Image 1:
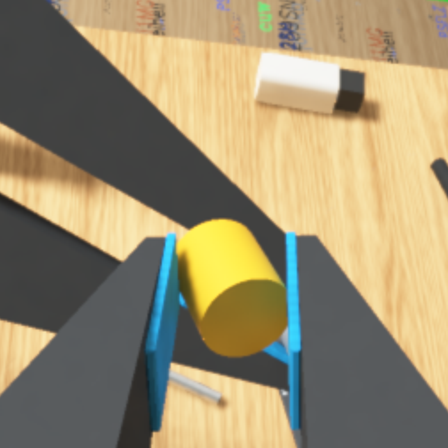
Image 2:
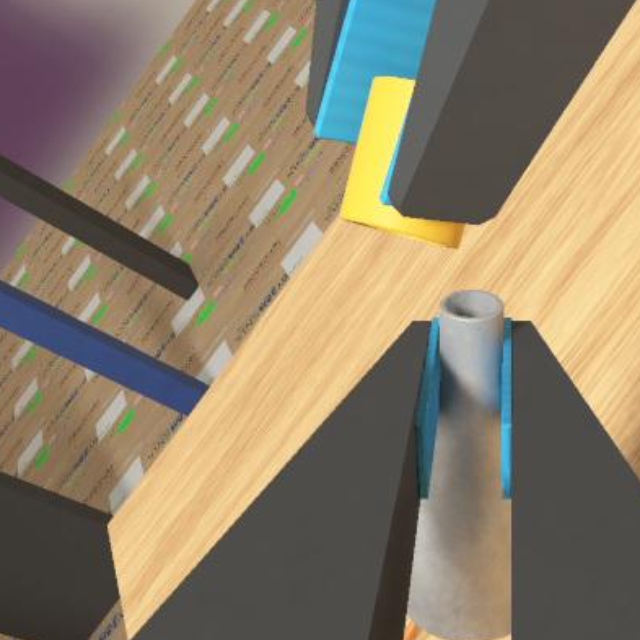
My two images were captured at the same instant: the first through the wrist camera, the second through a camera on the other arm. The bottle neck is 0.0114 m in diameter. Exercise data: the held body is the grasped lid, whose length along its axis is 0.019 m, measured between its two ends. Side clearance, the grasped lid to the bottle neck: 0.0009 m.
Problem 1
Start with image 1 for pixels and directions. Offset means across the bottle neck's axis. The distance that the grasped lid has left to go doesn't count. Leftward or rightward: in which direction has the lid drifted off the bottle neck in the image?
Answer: Leftward

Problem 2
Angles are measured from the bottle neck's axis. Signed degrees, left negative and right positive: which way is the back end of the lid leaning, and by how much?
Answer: +16°

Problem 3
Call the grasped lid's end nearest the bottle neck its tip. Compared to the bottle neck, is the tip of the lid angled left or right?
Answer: Left.

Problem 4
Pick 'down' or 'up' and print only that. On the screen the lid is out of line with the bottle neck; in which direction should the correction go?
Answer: down

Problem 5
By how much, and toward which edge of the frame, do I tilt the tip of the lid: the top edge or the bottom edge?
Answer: 26° toward the bottom edge
